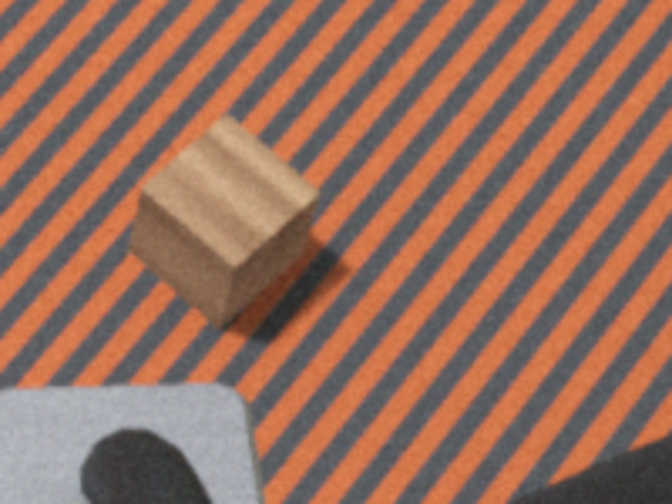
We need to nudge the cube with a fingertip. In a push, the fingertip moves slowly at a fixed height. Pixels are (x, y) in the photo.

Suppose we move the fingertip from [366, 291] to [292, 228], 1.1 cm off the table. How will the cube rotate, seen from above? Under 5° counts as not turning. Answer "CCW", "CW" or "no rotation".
CCW
